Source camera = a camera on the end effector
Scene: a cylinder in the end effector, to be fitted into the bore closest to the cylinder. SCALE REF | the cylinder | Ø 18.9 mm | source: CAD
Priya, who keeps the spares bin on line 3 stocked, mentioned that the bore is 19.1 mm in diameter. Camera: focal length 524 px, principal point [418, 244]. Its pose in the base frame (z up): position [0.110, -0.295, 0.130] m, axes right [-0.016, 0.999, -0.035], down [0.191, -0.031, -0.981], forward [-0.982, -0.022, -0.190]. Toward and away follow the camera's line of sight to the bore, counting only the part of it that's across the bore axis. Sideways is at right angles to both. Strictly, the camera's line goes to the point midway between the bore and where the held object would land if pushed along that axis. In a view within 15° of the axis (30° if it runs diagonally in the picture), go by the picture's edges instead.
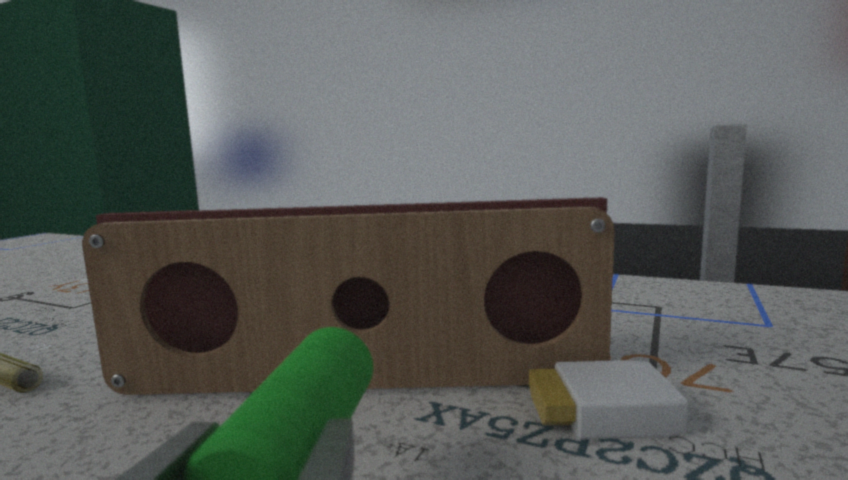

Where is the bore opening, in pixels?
[360, 305]
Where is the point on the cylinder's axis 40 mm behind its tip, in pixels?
[263, 462]
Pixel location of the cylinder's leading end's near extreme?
[348, 333]
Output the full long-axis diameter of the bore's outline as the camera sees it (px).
59 px
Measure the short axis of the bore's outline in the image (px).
56 px
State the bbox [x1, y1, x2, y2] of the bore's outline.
[331, 276, 389, 332]
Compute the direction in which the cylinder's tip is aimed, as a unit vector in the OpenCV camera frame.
[0.16, -0.20, 0.97]
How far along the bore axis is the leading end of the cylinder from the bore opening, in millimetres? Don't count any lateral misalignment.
45 mm
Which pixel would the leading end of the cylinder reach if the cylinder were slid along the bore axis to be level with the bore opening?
[360, 305]
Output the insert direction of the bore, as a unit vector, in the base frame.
[-1.00, 0.00, 0.00]
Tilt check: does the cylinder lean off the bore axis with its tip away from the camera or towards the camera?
Towards
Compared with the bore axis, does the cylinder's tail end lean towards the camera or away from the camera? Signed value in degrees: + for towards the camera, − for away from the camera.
-4
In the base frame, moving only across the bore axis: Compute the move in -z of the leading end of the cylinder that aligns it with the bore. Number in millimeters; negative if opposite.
0
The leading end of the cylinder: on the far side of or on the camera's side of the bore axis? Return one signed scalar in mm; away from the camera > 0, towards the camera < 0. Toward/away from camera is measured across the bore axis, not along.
0
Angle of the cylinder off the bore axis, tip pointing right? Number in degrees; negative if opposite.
7
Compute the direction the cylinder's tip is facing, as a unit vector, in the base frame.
[-0.99, 0.14, 0.01]
